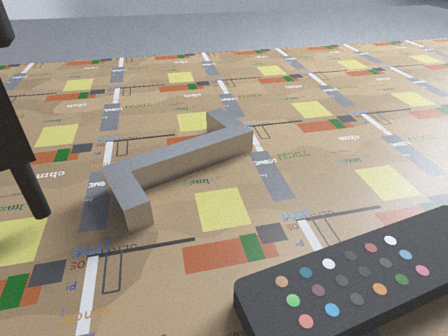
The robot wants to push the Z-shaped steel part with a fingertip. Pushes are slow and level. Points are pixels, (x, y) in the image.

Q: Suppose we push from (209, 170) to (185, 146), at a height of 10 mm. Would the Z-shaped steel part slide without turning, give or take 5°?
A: No.
